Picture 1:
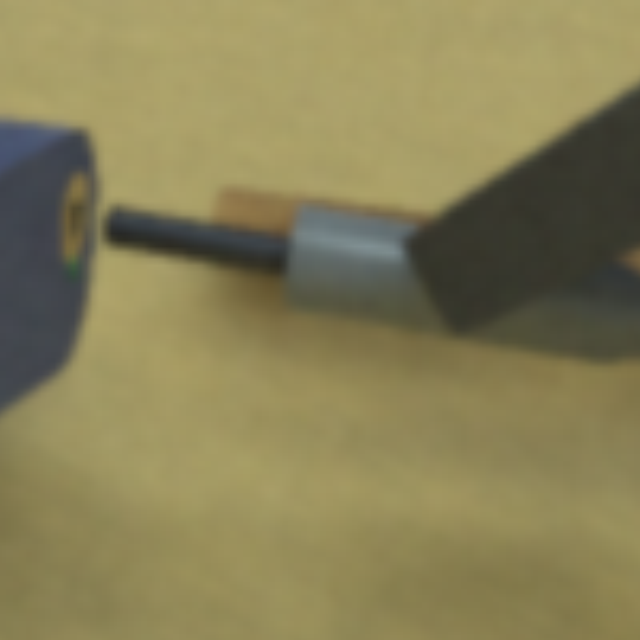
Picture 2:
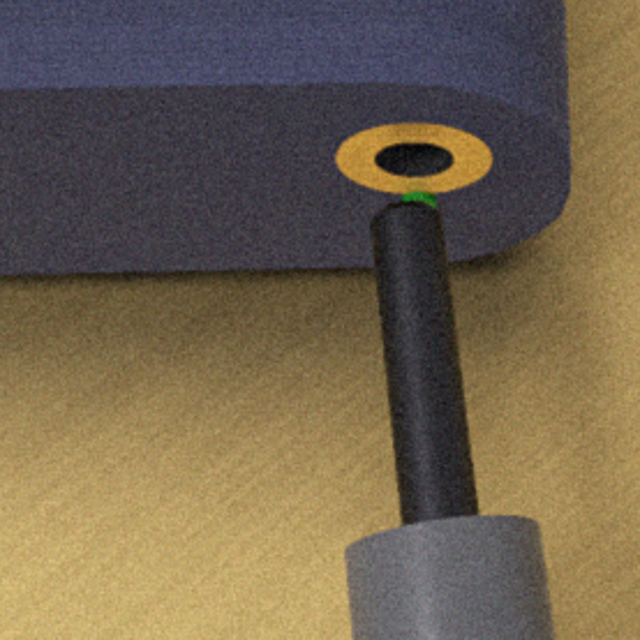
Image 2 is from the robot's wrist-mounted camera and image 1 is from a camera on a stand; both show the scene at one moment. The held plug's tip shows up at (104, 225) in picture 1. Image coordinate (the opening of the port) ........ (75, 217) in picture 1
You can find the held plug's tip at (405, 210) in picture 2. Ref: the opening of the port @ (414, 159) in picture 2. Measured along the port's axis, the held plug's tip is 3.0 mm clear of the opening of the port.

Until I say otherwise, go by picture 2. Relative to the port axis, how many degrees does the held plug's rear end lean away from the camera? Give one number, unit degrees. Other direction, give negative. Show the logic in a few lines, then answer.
If it were straight, the held plug would be seen about 65° from end-on
It's seen about 68° from end-on
Its rear end leans 68 - 65 = 3° away from the camera, so its tip points towards the camera
Final answer: 3
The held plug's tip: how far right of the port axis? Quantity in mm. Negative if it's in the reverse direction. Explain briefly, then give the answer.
Tip at (405, 210), port at (414, 159)
Gap along the axis ≈ 3.0 mm
Pushed straight in, it lands at (405, 161)
Its miss has a component of 8.7 px left
Scale that way ≈ 18.01 px/mm
Offset = 8.7 / 18.01 = 0.5 mm
Final answer: -0.5
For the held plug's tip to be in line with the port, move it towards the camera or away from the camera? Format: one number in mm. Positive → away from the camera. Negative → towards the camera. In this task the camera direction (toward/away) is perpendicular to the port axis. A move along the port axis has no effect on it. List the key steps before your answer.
Picture 2: tip at (405, 210), port at (414, 159)
Picture 1: tip at (104, 225), port at (75, 217)
Let g be the gap along the axis, d the offset away from picture 2's camera, and s the offset to the right in picture 2
s ≈ -0.5 mm
In picture 2 it looks 2.8 mm out along the axis: 0.89 g + 0.45 d = 2.8
In picture 1 it looks 0.4 mm across the axis (down is positive): 0.99 d - 0.12 s = 0.4
Solving: g = 3.0 mm, d = 0.3 mm
Final answer: -0.3
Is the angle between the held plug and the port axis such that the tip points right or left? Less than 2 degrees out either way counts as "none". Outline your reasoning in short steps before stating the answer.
Tip at (405, 210)
20 mm back along its center line: (447, 579)
If it were straight, that would be at (399, 577)
The difference has a component of 47.9 px right
At about 20.18 px/mm, that's 47.9 / 20.18 = 2.4 mm
Its rear end leans asin(2.4 / 20) = 7° that way, so its tip points left
Final answer: Left
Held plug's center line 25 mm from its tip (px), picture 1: (366, 270)
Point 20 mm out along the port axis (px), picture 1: (281, 243)
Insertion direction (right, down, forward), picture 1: [-0.99, -0.13, 0.10]
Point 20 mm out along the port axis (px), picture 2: (410, 515)
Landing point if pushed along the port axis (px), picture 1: (73, 221)
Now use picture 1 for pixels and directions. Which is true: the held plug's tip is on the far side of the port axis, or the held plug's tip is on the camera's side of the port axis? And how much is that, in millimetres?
0.4 mm to the camera's side
